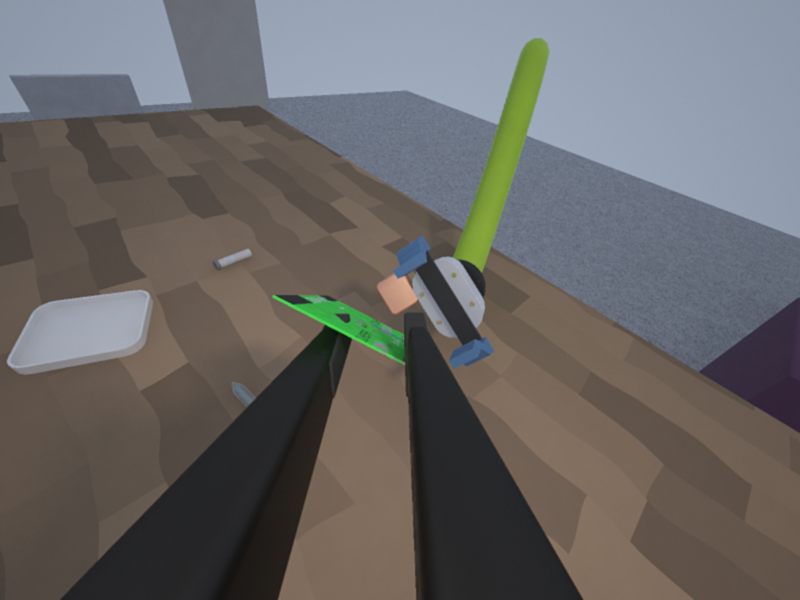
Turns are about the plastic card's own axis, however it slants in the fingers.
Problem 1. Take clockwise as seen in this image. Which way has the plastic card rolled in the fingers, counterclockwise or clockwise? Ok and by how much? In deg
28° clockwise

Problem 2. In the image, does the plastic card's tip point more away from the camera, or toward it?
away

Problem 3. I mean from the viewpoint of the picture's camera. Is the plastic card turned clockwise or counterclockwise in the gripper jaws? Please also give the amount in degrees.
28° clockwise
